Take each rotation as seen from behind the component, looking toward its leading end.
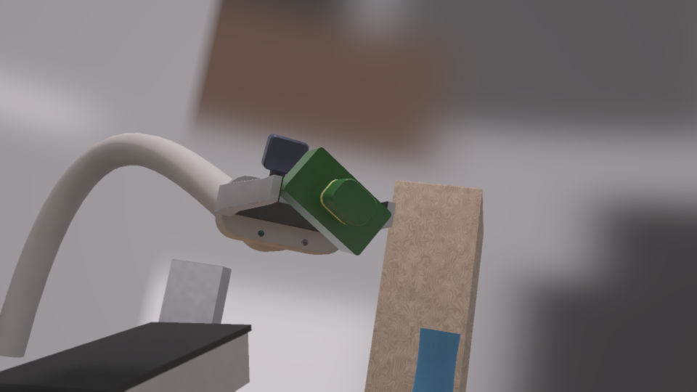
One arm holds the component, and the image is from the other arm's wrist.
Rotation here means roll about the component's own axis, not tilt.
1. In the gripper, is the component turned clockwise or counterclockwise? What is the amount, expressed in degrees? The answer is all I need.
Counterclockwise, 29°

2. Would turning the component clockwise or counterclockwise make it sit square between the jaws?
Clockwise
